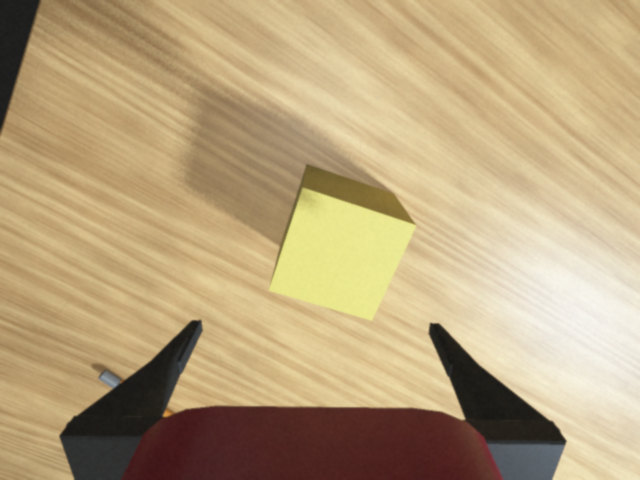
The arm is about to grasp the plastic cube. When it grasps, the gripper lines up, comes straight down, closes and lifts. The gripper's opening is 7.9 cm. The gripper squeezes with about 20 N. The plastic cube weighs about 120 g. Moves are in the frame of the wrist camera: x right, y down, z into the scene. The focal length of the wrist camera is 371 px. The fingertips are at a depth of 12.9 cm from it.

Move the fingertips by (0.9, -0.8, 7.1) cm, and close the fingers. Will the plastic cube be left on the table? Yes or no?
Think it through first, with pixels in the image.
Open fingertips: (260, 280) and (407, 282)
Their height above the table: 2.4 cm
Way in: clear.
The fingers overlap it by 2.7 cm from their tips.
They only catch its edge, so the first finger pushes it aside.
Answer: Yes
